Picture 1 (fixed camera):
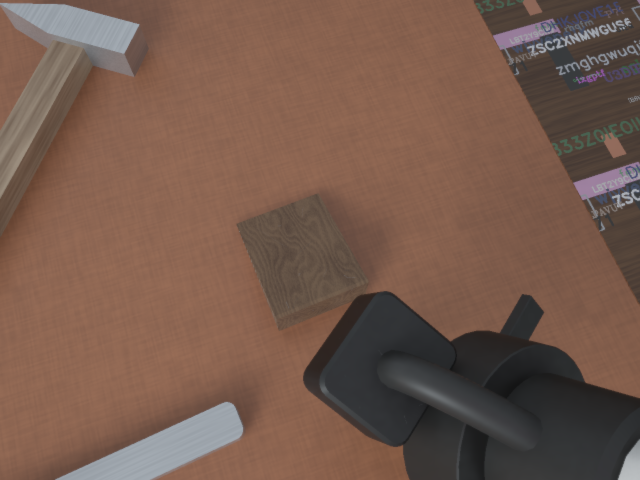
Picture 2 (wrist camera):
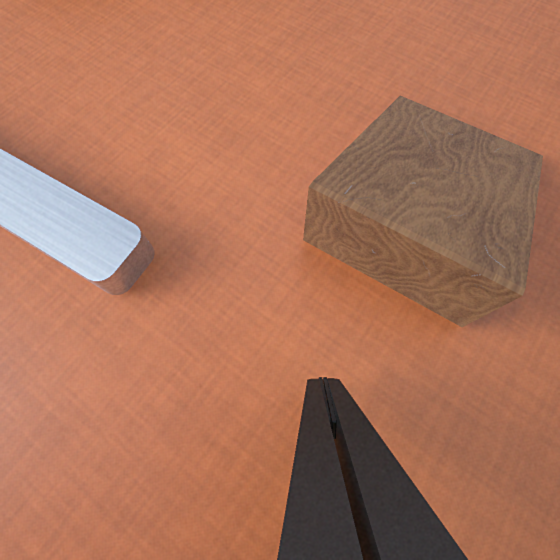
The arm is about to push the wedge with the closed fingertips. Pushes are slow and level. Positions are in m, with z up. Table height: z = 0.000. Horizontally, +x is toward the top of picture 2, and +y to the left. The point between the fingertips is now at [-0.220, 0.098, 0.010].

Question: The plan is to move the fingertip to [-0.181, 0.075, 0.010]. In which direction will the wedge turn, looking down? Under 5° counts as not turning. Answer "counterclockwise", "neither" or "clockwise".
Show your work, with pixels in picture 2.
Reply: The push goes from [322, 384] to [395, 247].
In picture 2, it goes mostly up.
The center of mass is at [424, 203].
The push's line passes through the center of mass.
Pushing up, through the center of mass, slides it with almost no turn.
Answer: neither
